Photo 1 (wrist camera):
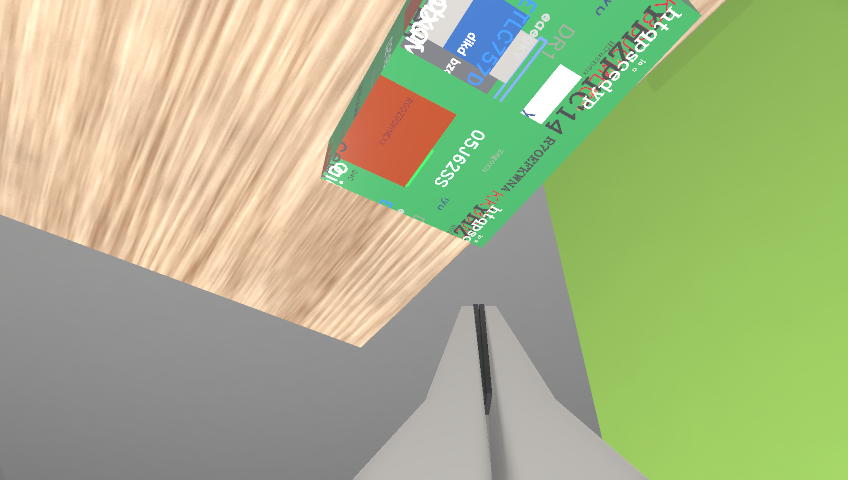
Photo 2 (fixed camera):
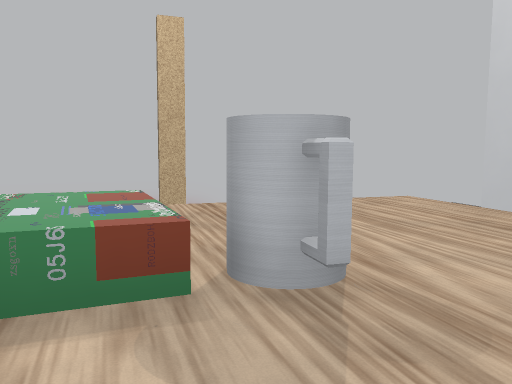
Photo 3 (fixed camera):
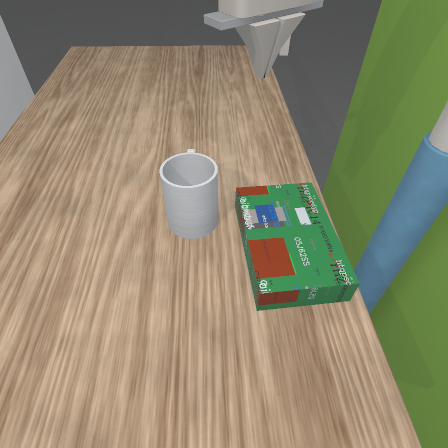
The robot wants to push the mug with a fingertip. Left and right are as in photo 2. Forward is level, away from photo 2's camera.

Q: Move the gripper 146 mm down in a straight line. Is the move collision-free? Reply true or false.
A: true
